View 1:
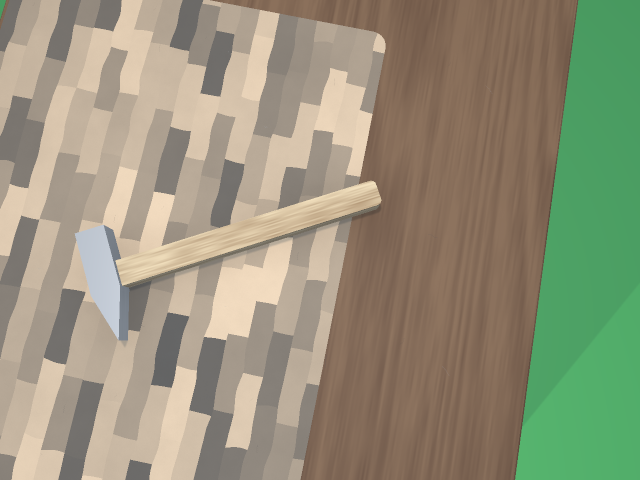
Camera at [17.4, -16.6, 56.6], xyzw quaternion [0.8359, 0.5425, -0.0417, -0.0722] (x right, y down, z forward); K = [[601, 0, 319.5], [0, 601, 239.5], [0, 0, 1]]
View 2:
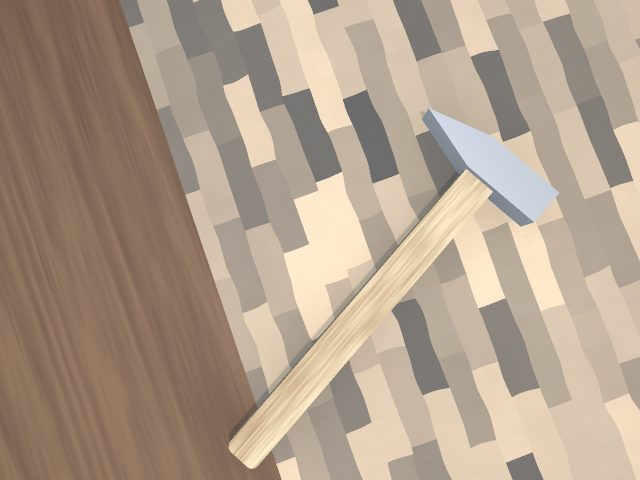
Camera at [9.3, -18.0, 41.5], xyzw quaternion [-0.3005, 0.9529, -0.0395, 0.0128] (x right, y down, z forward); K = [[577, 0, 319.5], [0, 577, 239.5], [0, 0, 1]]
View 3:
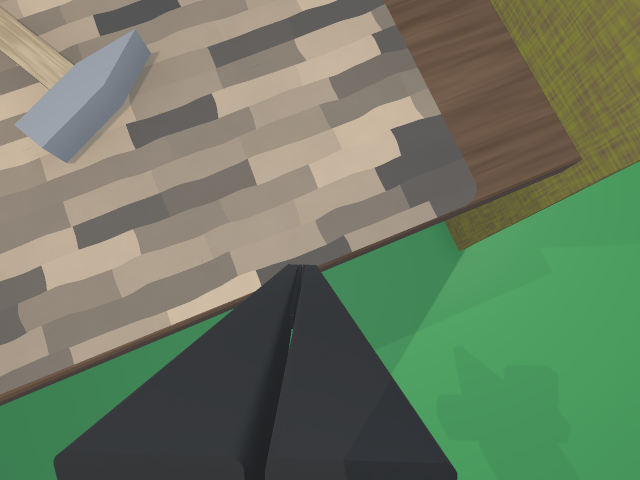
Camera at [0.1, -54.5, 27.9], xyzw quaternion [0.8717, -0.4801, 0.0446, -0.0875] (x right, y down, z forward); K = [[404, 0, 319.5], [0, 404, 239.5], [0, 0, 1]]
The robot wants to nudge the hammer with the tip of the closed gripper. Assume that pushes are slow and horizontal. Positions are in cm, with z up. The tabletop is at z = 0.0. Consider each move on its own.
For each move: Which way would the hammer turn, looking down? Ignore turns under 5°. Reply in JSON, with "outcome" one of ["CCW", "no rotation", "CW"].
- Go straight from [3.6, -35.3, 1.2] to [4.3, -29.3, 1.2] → {"outcome": "no rotation"}
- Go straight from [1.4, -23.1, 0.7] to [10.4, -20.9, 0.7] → {"outcome": "CW"}
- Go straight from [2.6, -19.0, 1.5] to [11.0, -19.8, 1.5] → {"outcome": "CW"}
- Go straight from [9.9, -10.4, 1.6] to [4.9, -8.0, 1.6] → {"outcome": "CCW"}
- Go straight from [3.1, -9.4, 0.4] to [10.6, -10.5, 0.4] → {"outcome": "CW"}
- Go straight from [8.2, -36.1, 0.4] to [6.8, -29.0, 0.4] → {"outcome": "CCW"}
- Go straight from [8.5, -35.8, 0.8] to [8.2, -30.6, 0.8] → {"outcome": "CCW"}
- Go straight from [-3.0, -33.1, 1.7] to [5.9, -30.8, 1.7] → {"outcome": "CCW"}
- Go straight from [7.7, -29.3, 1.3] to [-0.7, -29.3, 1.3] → {"outcome": "CCW"}
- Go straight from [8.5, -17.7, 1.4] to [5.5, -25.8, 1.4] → {"outcome": "CCW"}
